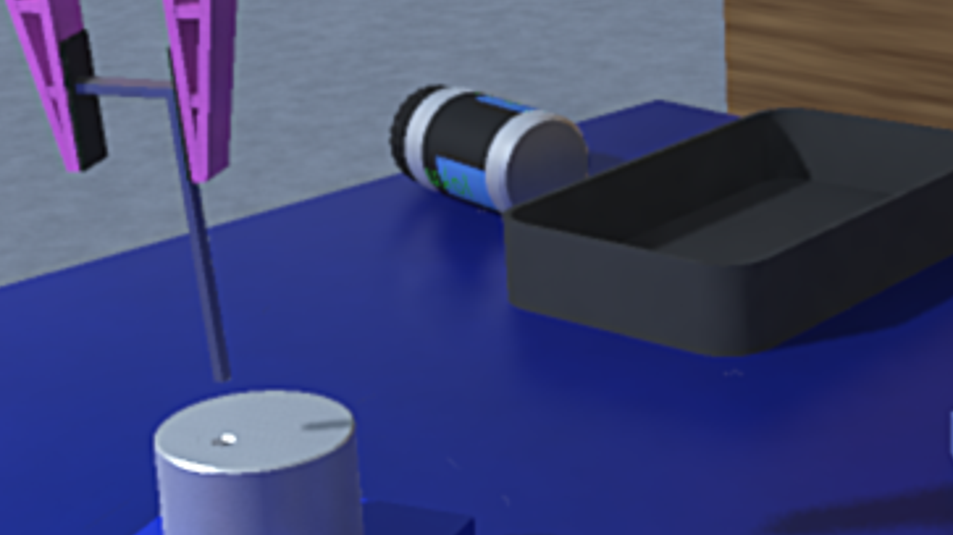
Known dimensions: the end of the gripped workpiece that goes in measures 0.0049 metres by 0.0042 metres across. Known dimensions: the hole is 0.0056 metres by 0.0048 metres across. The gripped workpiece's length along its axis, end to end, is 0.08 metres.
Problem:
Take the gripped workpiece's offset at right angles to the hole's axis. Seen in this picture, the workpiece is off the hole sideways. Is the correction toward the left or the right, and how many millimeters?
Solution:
Toward the left, 1.5 mm
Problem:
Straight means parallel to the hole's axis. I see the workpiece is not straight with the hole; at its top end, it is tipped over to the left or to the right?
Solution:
It is tipped to the left.
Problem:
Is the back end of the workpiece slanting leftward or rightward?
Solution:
It slants leftward.
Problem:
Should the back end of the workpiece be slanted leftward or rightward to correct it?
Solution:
It should be slanted rightward.
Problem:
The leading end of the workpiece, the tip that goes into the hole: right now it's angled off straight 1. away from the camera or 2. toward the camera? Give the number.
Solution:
1
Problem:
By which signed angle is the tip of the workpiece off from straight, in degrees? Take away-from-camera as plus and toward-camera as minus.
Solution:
+6°
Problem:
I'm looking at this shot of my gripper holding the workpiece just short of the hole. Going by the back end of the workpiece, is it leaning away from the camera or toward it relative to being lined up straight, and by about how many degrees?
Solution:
Toward the camera, 6°
